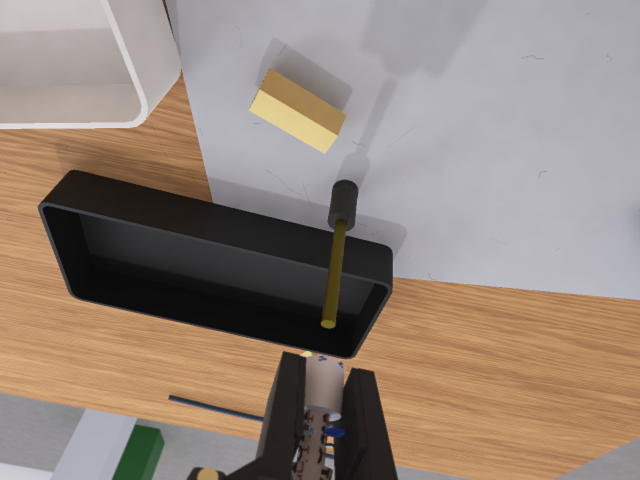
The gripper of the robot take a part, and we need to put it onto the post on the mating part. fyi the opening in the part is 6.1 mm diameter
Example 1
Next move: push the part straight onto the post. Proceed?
Not yet. Tilt the part's back end 6° to the near side, pivoting on its leading end. Then push it straight on.
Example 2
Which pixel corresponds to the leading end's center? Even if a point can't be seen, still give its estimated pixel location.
x=323, y=364
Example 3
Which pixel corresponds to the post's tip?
x=328, y=324
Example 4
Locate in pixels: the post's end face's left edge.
x=321, y=323
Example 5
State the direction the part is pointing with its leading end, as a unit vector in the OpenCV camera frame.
[0.13, -0.78, 0.62]
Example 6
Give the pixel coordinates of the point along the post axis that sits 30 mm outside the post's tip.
x=318, y=397
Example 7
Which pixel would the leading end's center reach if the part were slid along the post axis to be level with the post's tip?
x=328, y=324
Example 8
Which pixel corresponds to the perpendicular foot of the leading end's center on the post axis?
x=323, y=364
